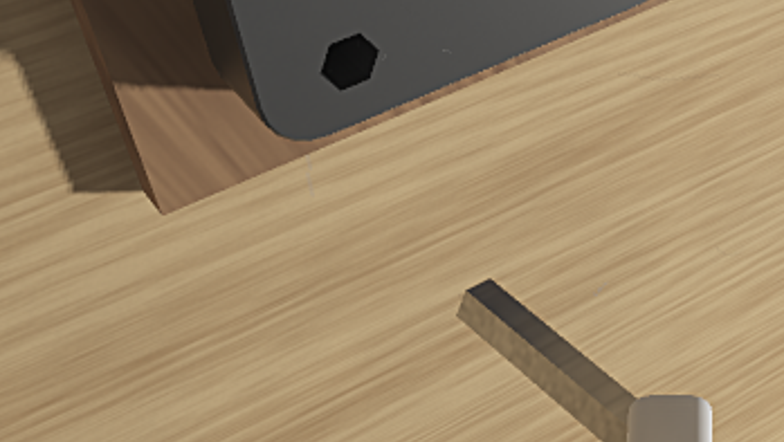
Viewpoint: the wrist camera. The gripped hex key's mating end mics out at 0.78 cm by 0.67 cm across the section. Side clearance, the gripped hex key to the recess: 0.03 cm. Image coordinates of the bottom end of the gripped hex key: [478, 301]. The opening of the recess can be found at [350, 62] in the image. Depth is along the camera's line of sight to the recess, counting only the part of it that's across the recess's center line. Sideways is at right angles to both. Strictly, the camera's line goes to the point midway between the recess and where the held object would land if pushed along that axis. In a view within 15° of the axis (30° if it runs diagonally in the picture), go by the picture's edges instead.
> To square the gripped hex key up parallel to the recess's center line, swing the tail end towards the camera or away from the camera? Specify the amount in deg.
Away, 1 degree

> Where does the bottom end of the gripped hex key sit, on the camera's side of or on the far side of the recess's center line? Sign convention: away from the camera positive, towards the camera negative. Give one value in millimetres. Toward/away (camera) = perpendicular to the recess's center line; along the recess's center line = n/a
25

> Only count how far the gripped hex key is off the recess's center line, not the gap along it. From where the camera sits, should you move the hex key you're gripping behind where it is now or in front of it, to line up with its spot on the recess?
In front

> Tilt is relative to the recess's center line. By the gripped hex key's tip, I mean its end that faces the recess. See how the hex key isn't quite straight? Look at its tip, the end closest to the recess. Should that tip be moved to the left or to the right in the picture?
Right
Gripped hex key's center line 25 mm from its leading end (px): [594, 399]
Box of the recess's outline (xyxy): [321, 34, 378, 89]
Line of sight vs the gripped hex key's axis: 49 degrees
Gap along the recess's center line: 23 mm
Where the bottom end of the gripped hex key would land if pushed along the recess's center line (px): [393, 212]
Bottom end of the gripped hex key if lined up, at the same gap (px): [441, 150]
